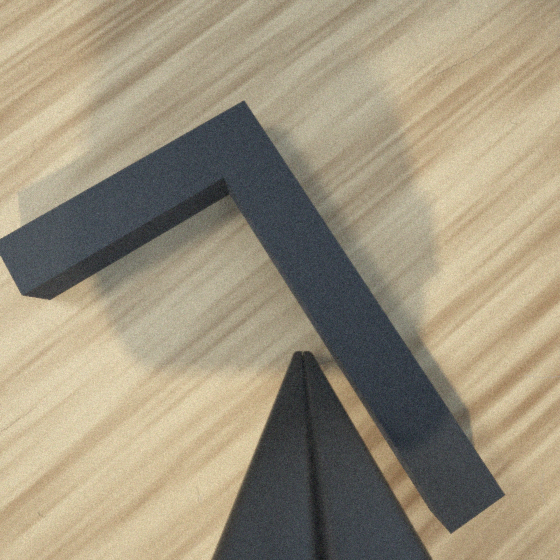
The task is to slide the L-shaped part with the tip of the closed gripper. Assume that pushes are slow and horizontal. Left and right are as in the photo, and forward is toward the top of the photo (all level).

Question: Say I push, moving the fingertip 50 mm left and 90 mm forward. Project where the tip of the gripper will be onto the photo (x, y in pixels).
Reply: (162, 101)

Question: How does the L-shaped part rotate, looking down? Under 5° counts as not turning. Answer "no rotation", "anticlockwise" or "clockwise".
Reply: no rotation
